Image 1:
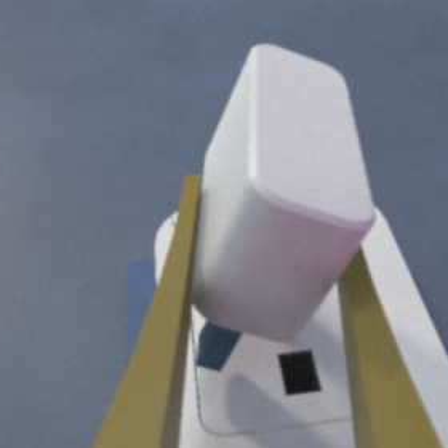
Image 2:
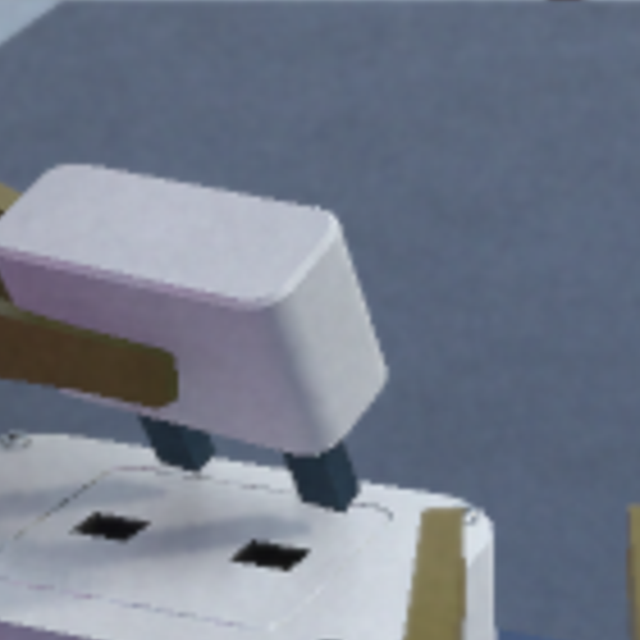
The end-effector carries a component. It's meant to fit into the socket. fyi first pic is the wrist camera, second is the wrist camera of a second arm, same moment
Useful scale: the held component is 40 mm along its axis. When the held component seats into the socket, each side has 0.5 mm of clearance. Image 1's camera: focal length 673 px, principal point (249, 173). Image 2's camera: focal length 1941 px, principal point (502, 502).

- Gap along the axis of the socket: 3.1 mm
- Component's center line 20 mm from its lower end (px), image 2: (210, 360)
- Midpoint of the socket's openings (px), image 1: (286, 319)
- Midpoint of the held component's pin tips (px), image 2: (259, 479)
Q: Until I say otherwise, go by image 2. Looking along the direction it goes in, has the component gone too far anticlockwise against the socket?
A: No
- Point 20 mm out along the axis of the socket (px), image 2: (173, 385)
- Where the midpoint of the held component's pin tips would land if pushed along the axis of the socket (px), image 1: (213, 315)
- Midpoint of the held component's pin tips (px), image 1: (212, 303)
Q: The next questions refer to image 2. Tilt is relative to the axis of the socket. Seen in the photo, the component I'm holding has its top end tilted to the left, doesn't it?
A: Yes
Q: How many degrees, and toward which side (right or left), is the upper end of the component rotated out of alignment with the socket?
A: 13° to the left
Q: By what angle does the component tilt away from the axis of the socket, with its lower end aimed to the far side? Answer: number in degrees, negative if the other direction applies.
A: 18
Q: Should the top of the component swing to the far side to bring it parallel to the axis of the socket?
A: Yes
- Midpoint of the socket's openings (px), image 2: (189, 541)
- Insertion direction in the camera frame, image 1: [0.02, 0.80, 0.60]
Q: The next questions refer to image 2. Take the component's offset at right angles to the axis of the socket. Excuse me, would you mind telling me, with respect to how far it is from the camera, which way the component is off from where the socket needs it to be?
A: Too far from the camera
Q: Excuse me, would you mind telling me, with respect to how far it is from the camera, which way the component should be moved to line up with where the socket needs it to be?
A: Nearer the camera
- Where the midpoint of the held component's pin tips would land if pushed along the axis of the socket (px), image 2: (260, 501)
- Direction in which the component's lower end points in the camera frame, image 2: [0.19, 0.68, 0.70]
